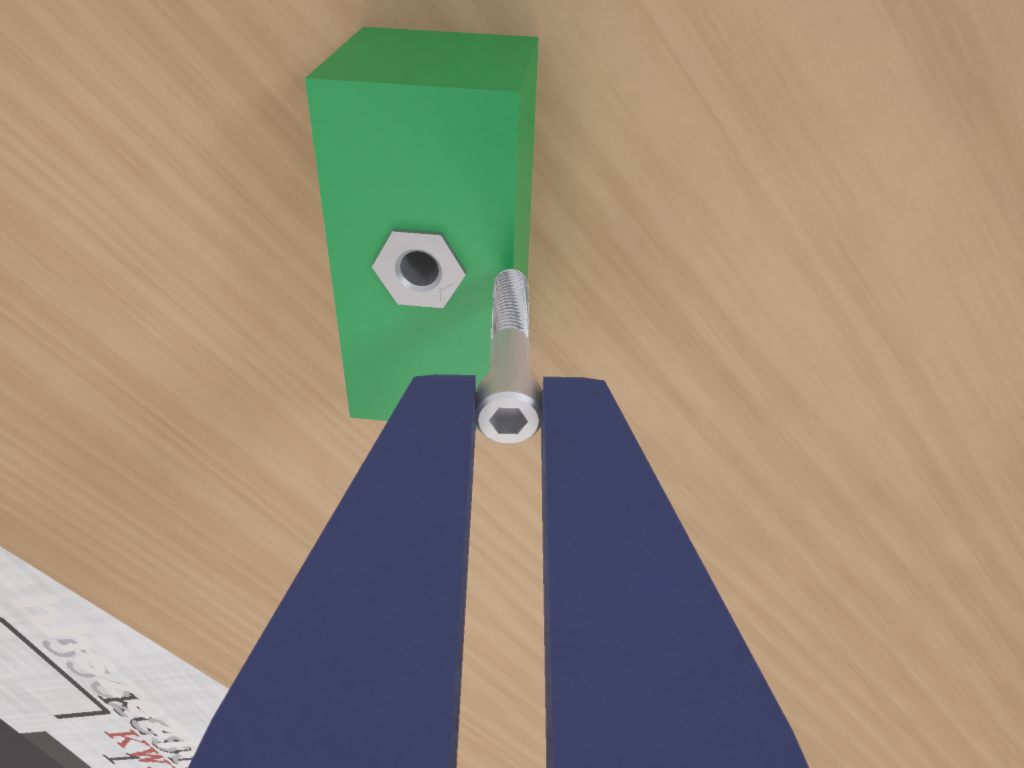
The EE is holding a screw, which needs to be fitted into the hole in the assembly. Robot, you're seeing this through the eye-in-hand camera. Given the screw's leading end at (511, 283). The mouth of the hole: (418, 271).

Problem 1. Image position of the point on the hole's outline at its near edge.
(423, 254)
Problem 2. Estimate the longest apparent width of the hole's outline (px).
40 px
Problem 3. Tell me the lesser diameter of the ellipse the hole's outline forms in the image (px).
33 px
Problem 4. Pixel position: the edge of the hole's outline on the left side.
(399, 264)
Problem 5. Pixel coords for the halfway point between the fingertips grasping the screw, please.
(509, 393)
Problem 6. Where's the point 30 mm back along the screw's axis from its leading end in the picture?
(509, 392)
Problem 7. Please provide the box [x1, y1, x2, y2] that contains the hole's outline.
[399, 253, 437, 288]
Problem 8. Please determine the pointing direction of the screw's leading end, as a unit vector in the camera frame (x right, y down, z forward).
[0.01, -0.62, 0.79]
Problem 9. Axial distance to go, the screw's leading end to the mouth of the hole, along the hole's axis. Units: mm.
1 mm
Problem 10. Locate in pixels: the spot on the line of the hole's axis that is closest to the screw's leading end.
(416, 275)
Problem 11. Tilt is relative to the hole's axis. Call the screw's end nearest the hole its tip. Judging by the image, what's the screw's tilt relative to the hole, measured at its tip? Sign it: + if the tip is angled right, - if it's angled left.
-6°
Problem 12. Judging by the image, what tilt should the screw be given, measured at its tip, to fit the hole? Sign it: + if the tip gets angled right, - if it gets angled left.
6°
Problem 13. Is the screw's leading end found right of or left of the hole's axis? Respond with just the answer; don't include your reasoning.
right
